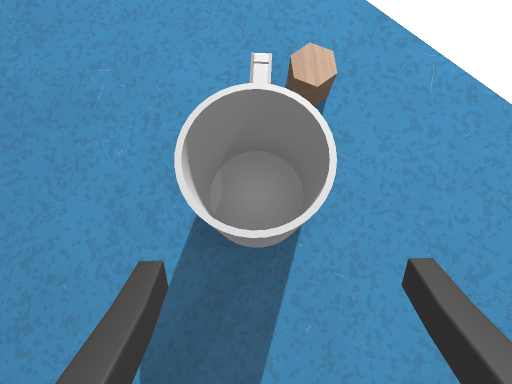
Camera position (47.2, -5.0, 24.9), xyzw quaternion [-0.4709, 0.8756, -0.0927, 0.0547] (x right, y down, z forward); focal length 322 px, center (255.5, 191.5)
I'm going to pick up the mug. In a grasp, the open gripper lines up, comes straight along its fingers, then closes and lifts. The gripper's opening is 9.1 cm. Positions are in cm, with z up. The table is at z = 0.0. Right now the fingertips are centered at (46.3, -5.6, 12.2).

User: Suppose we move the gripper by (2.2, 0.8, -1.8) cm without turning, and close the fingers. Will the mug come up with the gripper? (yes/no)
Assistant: no

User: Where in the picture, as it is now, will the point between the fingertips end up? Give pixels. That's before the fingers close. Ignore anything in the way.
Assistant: (238, 240)
